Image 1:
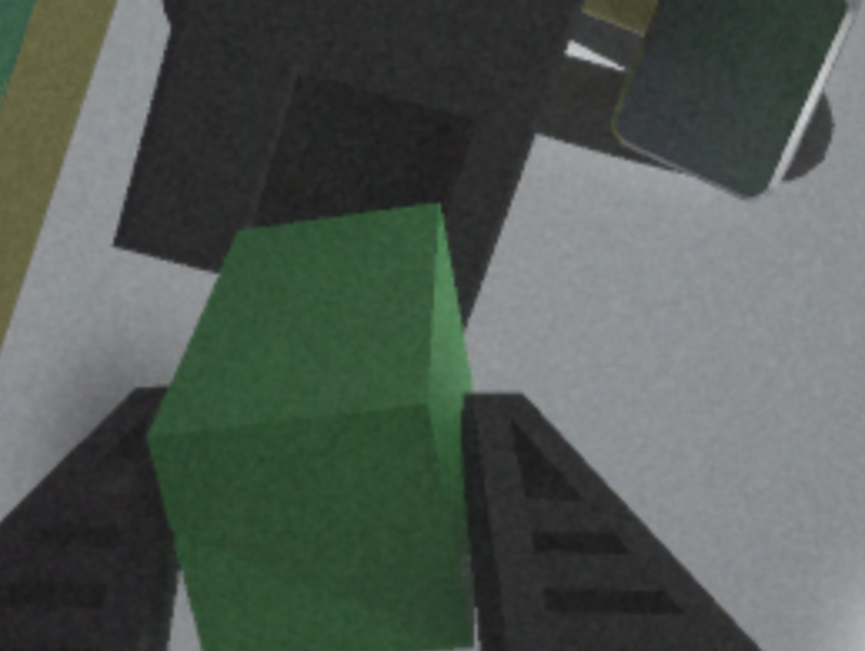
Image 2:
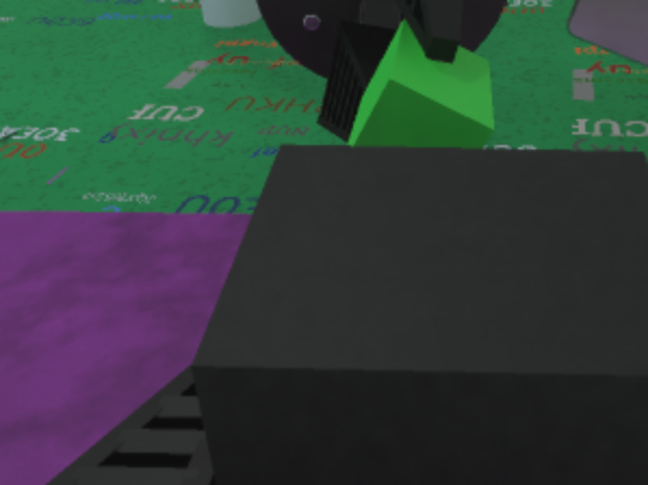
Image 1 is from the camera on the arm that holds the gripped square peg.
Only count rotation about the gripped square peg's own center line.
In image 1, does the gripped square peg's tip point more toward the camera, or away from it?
away
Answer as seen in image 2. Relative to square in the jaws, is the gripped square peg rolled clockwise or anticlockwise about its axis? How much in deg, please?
clockwise, 12°
